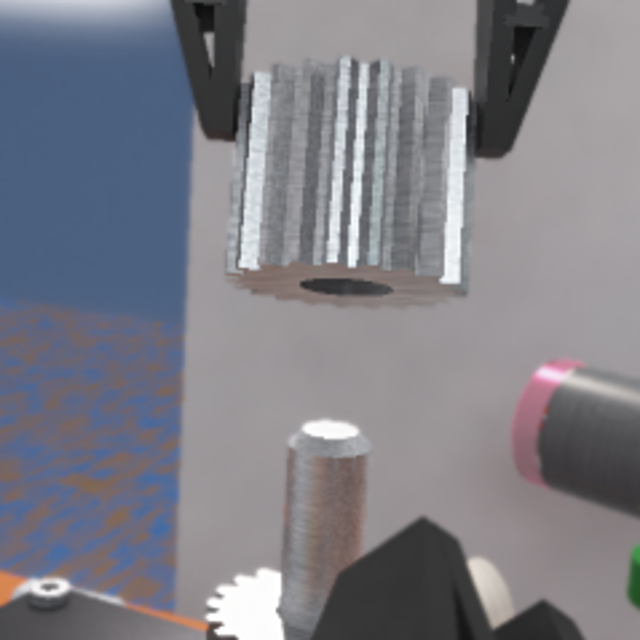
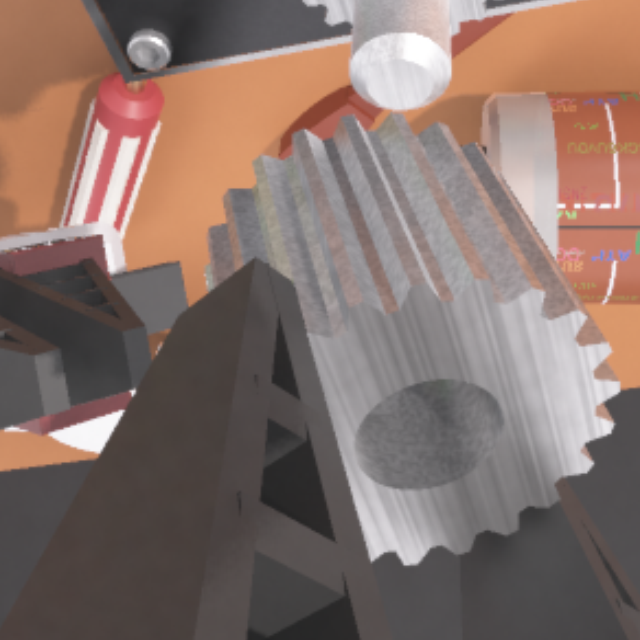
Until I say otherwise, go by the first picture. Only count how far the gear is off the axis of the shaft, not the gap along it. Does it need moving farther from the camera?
Yes.

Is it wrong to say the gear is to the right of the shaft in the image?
No

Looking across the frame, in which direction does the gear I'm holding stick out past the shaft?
To the right.

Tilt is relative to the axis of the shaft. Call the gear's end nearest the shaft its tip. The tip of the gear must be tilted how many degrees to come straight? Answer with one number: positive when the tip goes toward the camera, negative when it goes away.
-20°

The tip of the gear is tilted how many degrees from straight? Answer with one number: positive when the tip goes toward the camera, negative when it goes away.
+20°

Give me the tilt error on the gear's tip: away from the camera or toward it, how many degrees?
Toward the camera, 20°
